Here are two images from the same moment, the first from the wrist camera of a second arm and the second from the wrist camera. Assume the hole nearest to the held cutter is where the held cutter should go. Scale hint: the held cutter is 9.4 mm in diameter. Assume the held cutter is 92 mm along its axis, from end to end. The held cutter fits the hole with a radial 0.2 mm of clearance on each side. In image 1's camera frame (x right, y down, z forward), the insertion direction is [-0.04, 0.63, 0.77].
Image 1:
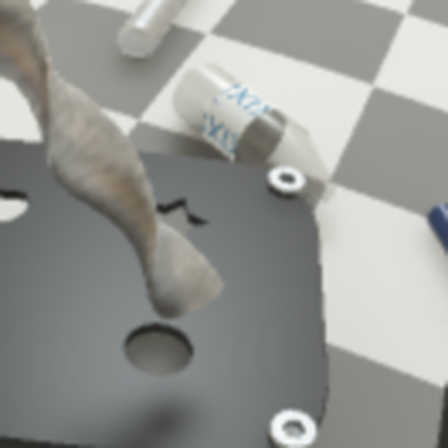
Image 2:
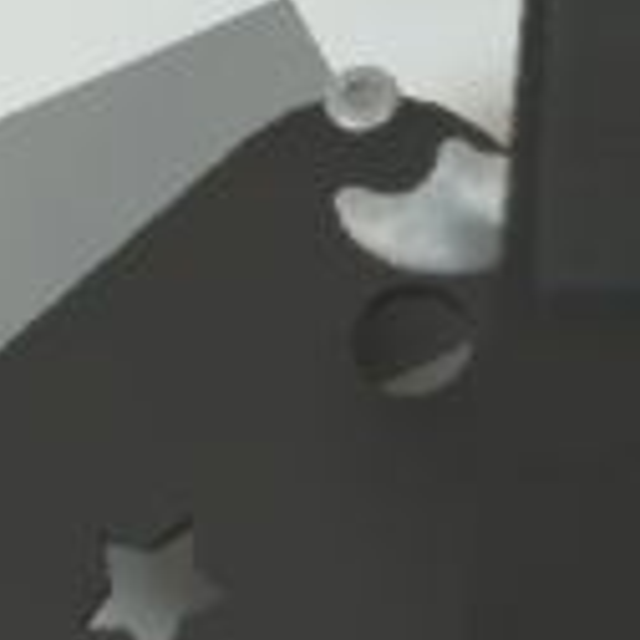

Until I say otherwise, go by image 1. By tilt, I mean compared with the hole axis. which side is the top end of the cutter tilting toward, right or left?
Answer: left
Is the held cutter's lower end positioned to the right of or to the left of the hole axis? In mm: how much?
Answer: Right, 3.4 mm
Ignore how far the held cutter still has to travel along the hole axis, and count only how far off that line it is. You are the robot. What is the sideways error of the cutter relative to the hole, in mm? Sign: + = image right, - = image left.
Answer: +3.4 mm
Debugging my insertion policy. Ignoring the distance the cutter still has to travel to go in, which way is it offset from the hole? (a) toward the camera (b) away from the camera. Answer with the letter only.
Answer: a
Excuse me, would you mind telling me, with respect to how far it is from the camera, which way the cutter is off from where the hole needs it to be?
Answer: Too near the camera
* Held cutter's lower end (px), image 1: [191, 300]
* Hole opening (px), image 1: [158, 348]
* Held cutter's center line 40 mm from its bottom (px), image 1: [23, 63]
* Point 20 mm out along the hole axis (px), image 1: [172, 244]
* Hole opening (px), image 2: [411, 338]
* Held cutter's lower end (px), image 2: [385, 229]
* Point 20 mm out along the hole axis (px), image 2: [393, 218]
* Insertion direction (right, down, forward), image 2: [0.00, 0.61, 0.79]
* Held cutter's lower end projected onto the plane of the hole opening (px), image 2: [396, 300]
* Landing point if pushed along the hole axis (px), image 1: [181, 360]
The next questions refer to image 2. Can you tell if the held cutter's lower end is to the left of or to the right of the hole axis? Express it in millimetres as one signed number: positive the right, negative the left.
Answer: -0.7
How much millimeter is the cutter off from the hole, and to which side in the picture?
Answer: 0.7 mm to the left
